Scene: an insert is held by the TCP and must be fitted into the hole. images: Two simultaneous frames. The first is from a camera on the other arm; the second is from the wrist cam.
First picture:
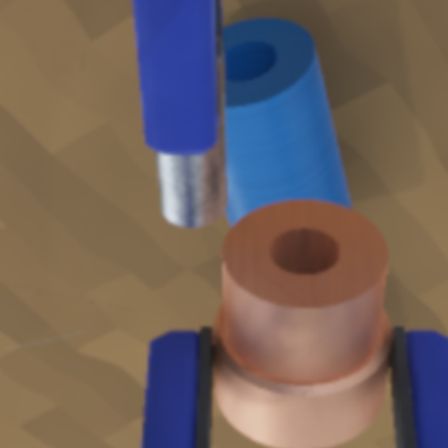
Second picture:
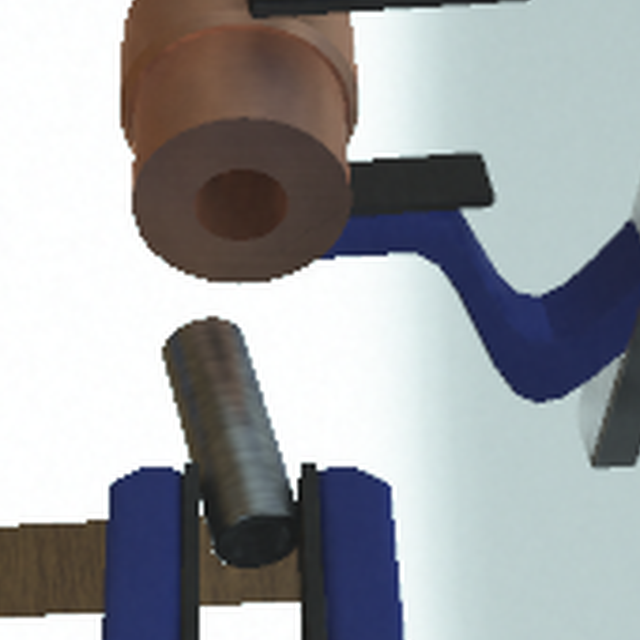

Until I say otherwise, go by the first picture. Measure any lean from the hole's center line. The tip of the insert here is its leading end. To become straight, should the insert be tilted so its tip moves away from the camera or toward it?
It should be tilted so its tip moves toward the camera.

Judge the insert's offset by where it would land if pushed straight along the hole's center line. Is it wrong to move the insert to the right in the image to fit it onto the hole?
No

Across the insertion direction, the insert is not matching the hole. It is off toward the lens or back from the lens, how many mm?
Back from the lens, 3.4 mm.

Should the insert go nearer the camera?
Yes
